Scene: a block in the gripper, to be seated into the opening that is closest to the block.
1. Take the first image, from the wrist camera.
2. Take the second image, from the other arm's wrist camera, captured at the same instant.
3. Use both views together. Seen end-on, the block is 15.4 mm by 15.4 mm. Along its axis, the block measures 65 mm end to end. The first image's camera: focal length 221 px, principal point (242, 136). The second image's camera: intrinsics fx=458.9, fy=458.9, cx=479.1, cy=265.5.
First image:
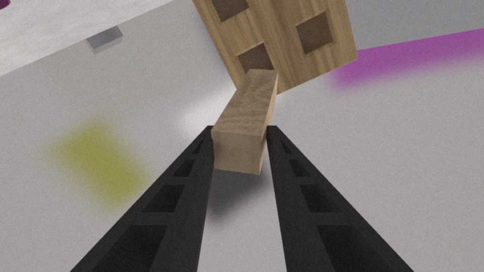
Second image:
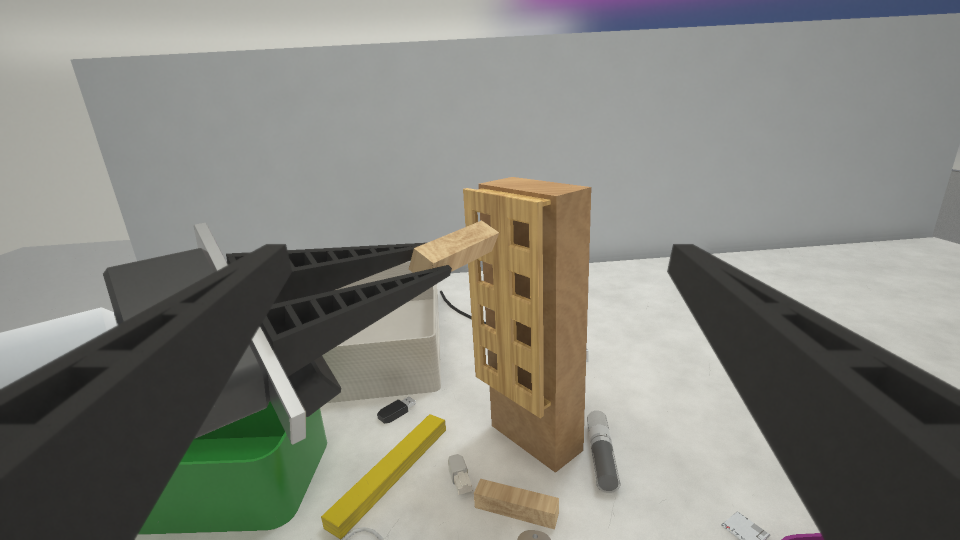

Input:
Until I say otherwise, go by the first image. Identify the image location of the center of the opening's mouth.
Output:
(256, 63)
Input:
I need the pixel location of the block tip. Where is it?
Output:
(263, 83)
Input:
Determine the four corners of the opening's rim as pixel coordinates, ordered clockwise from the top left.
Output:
(236, 56), (263, 42), (274, 70), (249, 82)
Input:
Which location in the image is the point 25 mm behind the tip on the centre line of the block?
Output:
(256, 102)
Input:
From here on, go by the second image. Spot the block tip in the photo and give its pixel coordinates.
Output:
(486, 235)
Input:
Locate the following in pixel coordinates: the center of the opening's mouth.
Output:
(518, 234)
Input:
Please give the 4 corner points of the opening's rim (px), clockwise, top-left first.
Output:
(508, 219), (527, 224), (527, 250), (509, 245)
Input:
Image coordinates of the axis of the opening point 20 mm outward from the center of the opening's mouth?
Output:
(497, 241)
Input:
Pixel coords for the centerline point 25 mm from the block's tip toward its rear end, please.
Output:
(463, 246)
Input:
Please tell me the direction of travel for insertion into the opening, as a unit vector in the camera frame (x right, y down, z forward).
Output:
[0.76, -0.26, 0.59]
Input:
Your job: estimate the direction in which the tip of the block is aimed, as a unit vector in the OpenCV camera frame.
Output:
[0.59, -0.32, 0.74]
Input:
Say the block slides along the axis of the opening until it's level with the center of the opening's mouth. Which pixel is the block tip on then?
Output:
(518, 226)
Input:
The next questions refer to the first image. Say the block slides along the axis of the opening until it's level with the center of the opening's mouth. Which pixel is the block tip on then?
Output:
(259, 72)
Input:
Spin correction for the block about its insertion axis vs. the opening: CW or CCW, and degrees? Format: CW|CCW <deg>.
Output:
CCW 26
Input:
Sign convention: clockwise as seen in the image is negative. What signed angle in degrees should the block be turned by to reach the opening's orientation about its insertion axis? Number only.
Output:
26
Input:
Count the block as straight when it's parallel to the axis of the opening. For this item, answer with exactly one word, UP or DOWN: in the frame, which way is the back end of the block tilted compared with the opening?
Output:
DOWN
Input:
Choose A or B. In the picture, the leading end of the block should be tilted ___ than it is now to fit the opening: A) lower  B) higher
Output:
A
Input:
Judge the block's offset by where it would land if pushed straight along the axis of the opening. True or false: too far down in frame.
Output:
True
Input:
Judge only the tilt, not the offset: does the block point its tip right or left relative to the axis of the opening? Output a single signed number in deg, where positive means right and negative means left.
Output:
+12
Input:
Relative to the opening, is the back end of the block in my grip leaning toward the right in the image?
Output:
No
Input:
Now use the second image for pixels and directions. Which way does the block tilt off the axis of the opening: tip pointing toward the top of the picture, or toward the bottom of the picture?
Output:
Up
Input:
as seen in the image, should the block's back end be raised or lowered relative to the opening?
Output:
it should be raised.
